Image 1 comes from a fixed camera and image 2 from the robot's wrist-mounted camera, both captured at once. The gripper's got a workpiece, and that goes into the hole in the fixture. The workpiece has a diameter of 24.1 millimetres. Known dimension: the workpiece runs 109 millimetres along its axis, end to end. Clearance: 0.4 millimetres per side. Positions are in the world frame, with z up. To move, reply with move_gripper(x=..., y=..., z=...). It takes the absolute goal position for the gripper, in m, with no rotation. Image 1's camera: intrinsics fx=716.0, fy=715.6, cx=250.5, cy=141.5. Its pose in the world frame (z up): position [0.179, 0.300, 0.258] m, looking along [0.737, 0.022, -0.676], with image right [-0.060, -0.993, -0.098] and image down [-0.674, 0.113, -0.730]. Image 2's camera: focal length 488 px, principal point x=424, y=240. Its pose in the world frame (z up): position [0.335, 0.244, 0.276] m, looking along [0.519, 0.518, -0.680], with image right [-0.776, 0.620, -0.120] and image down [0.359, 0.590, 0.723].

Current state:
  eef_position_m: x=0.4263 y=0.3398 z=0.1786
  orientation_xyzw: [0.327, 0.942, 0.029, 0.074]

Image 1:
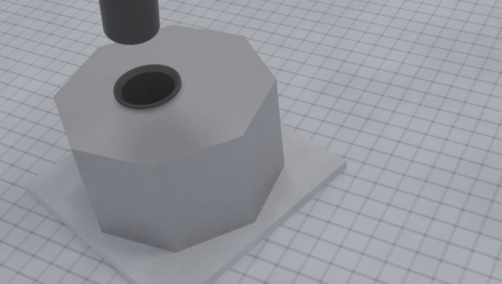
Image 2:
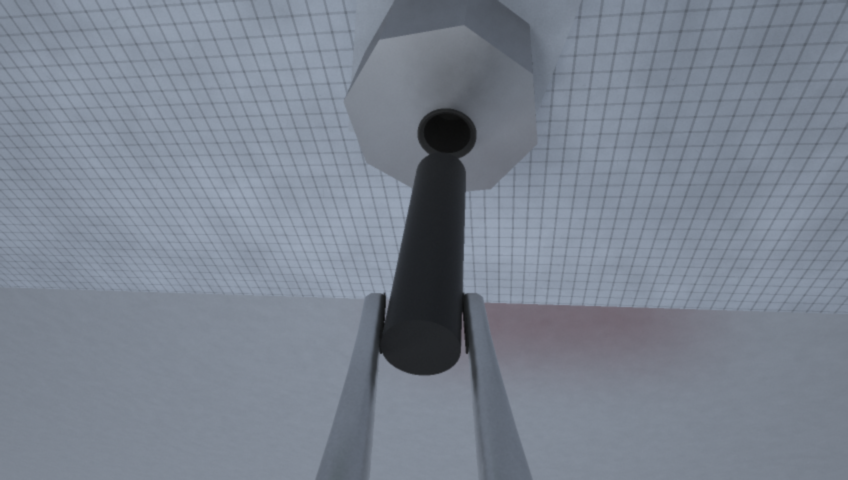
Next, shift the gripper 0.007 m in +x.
move_gripper(x=0.4333, y=0.3398, z=0.1786)
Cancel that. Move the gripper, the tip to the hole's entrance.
move_gripper(x=0.4262, y=0.3395, z=0.1466)
